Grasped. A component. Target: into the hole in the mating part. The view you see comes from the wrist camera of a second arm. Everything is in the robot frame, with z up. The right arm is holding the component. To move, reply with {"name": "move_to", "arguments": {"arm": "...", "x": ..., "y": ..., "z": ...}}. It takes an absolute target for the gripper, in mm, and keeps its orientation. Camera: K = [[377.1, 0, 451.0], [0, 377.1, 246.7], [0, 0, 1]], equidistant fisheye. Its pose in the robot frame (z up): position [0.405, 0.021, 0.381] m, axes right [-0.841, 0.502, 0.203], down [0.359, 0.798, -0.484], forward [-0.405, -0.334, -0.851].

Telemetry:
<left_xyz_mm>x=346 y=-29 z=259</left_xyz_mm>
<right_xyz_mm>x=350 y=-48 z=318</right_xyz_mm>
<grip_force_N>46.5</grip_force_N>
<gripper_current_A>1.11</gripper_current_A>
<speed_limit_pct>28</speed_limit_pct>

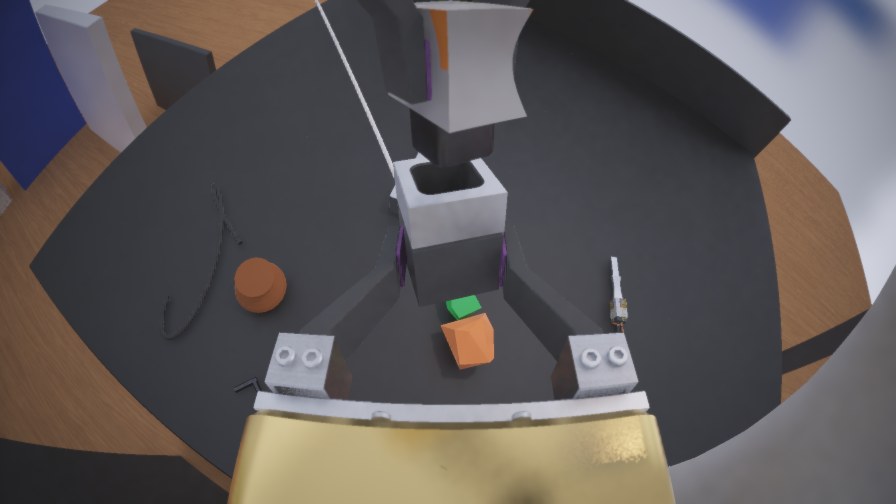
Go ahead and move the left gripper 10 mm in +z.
{"name": "move_to", "arguments": {"arm": "left", "x": 346, "y": -29, "z": 269}}
